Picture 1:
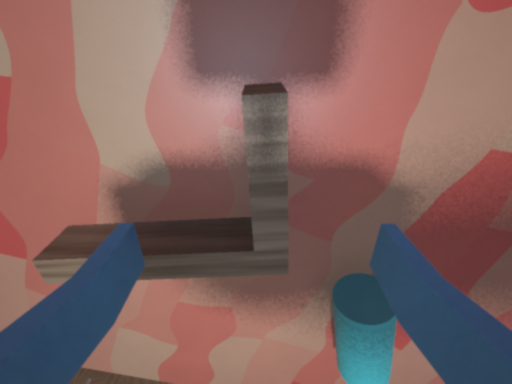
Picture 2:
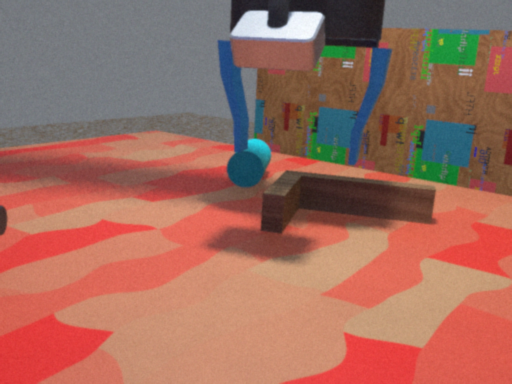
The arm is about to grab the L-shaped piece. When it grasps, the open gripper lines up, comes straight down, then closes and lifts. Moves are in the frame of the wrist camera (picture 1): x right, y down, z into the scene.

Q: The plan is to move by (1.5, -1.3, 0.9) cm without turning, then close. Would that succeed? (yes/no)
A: no
